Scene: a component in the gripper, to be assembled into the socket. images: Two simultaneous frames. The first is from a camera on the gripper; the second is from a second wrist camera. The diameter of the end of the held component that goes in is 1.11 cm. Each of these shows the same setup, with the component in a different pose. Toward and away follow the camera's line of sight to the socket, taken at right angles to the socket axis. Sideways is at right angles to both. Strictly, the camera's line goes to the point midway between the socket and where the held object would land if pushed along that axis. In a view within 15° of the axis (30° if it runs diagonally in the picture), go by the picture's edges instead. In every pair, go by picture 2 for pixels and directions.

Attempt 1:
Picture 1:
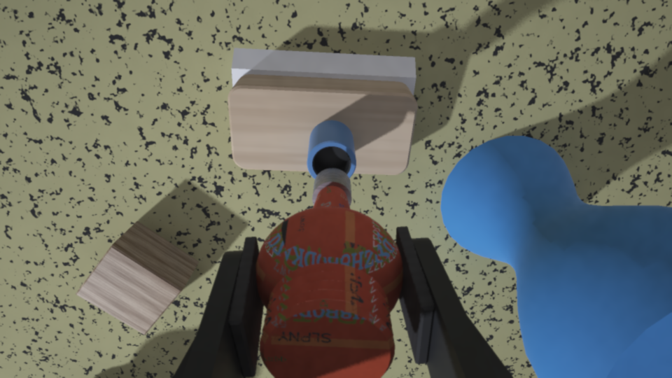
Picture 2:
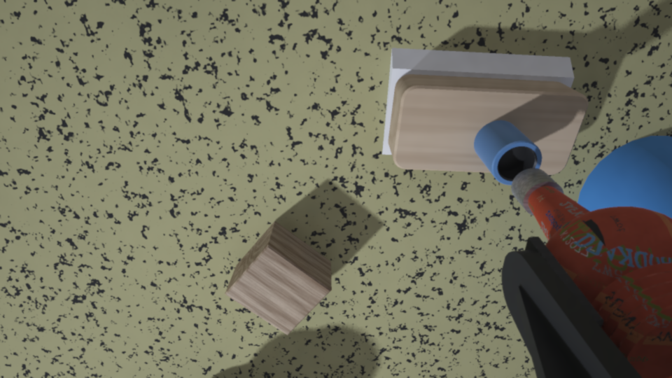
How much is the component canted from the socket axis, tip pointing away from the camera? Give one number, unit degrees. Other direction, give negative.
3

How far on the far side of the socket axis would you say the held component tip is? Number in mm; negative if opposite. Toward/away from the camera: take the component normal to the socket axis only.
1.5

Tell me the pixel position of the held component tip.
[529, 184]

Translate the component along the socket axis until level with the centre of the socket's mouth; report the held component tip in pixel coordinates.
[516, 169]

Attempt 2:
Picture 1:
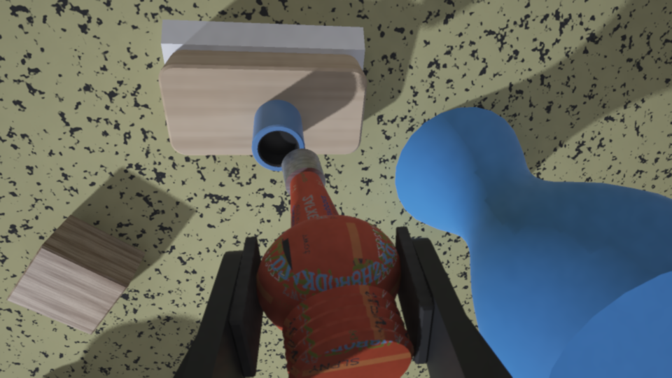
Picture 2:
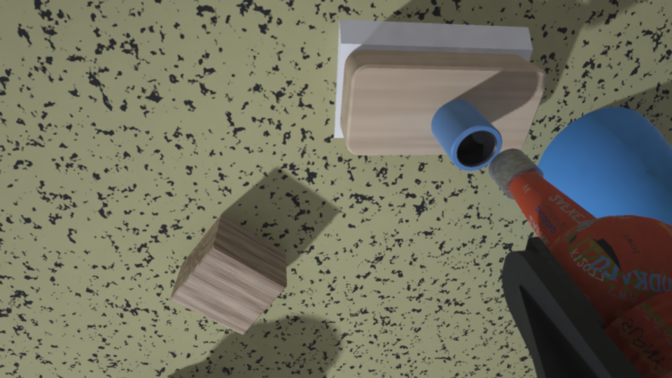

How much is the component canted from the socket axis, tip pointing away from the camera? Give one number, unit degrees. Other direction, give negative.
-7

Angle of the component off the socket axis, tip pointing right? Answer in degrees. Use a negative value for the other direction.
-1

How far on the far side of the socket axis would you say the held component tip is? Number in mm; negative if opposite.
5.3

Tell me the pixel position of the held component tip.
[505, 163]

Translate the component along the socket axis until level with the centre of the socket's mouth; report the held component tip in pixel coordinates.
[495, 152]

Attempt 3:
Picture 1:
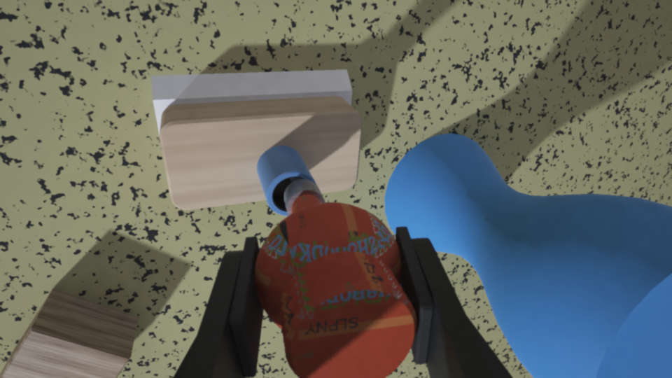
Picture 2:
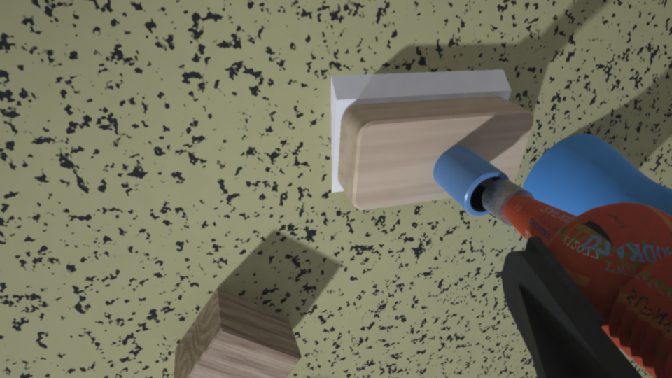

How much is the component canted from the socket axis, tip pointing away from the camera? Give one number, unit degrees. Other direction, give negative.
10

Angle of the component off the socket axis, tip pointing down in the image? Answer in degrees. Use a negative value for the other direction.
3

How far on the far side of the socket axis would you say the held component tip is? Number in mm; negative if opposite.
2.1

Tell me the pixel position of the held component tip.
[497, 195]

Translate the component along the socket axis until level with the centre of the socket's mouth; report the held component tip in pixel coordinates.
[495, 193]

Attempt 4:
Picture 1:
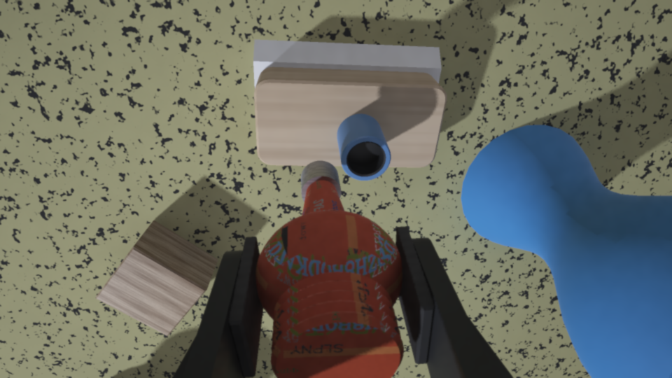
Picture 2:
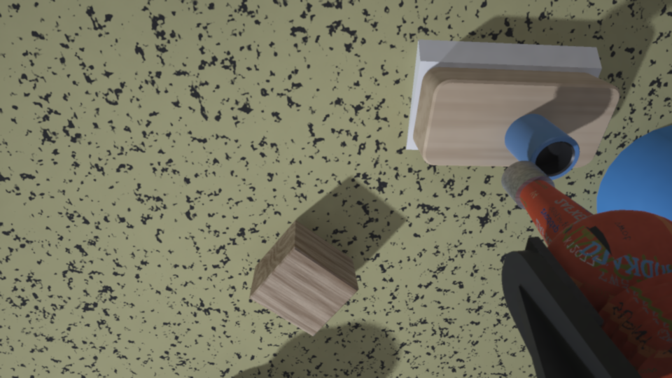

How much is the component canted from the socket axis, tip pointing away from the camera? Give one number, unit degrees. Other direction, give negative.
-1

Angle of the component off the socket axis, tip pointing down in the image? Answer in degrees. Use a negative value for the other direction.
1

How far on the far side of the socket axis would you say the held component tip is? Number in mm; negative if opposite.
-10.5

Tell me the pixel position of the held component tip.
[518, 176]

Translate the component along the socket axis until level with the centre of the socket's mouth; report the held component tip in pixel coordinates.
[508, 164]

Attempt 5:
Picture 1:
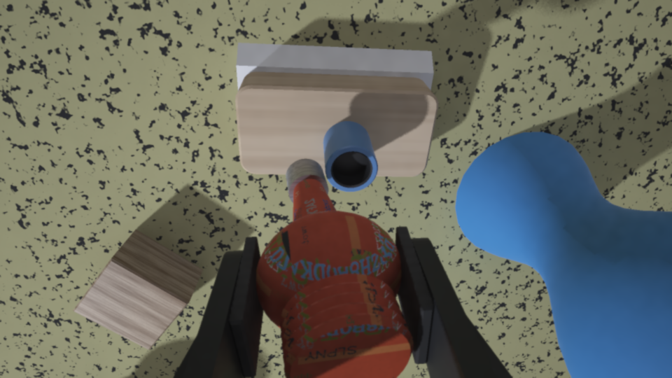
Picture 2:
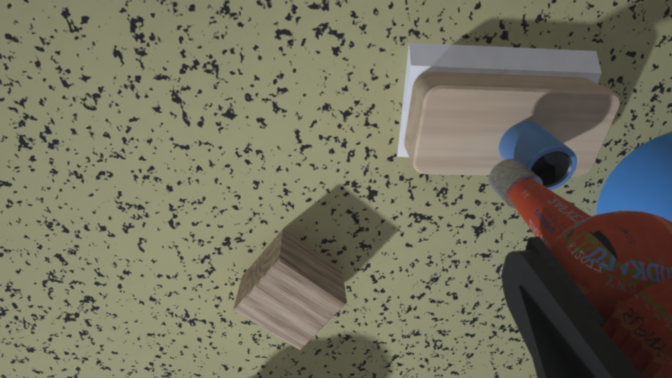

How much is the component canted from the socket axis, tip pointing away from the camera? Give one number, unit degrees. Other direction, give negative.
-7

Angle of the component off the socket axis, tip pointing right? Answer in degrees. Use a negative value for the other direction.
-4

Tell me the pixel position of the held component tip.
[505, 174]

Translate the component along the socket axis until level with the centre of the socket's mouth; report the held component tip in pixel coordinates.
[504, 172]
